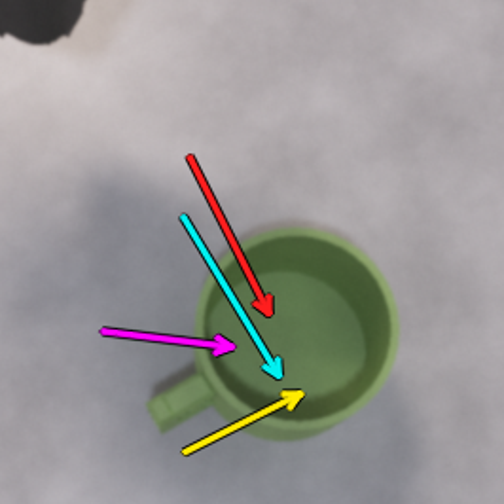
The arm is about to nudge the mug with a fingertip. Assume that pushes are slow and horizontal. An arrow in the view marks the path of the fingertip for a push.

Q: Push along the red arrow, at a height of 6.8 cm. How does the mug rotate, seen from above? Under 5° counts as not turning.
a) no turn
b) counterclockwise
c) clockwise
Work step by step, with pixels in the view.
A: The push goes from [189, 157] to [269, 313].
In the view, it goes mostly down.
The center of mass is at [277, 349]. Projected to the push's height, it's at [283, 337].
The push's line passes through the center of mass.
Pushing down, through the center of mass, slides it with almost no turn.
Answer: a
